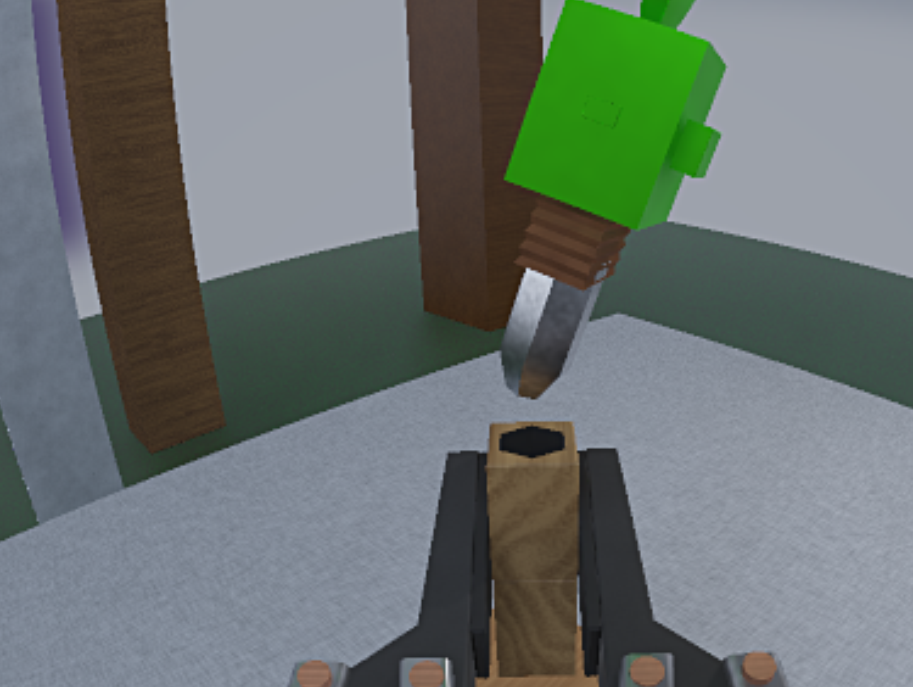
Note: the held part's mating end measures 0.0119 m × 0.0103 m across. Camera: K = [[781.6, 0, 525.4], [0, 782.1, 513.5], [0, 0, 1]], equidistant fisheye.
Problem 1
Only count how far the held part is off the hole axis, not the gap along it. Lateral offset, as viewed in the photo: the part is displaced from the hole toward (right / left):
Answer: Left
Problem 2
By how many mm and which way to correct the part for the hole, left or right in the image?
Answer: 1.1 mm right
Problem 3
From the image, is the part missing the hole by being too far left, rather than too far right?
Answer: Yes
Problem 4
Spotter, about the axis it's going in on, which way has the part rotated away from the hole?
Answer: Clockwise
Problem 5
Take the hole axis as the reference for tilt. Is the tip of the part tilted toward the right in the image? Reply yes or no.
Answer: no
